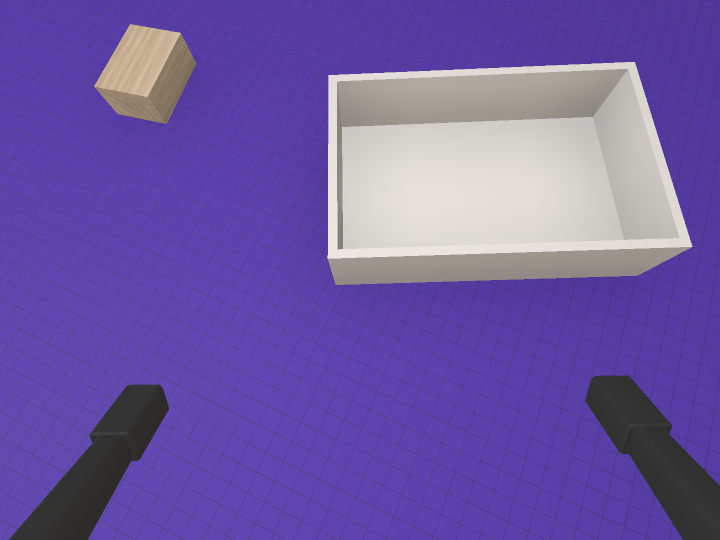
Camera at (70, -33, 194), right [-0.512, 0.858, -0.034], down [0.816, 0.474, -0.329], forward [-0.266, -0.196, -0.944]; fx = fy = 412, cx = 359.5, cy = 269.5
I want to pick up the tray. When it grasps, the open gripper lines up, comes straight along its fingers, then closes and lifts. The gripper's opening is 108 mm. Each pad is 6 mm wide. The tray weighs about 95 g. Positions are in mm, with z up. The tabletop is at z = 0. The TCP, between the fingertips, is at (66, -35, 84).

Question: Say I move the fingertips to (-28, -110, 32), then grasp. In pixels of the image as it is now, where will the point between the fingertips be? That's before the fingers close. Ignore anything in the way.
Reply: (336, 135)

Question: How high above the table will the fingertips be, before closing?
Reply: 32 mm

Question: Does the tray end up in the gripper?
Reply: Yes.

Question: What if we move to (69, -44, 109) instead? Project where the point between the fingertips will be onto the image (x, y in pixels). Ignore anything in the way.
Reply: (329, 382)

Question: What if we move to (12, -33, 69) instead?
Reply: (463, 250)

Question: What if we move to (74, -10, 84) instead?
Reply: (448, 479)

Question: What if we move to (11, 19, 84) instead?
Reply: (655, 319)
